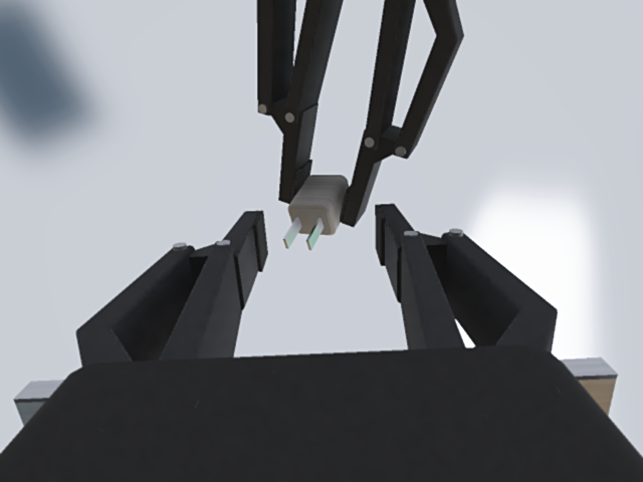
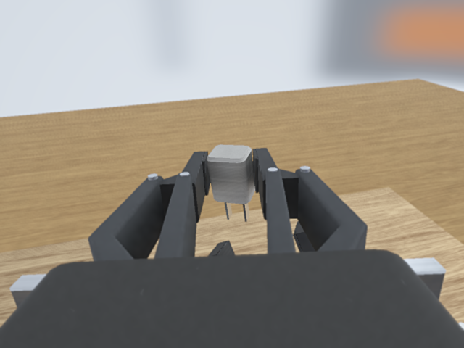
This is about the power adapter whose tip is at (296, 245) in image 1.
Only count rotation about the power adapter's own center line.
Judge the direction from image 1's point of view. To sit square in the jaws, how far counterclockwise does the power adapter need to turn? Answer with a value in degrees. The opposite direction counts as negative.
-19
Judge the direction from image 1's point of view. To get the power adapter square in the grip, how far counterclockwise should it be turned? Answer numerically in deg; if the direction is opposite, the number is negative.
-19
